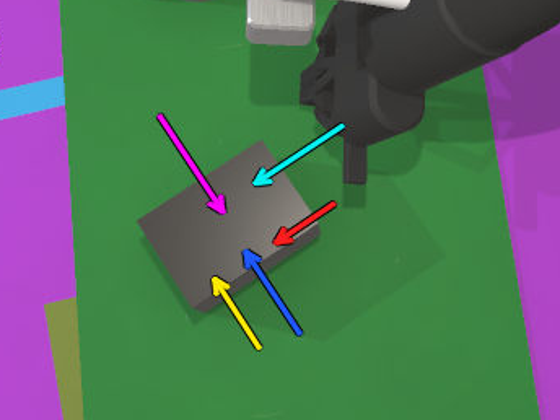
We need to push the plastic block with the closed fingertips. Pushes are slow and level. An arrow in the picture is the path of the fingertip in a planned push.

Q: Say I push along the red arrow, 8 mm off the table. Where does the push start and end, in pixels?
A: From [333, 204] to [276, 242]

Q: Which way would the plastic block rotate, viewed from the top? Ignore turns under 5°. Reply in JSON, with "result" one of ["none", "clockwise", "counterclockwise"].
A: {"result": "clockwise"}
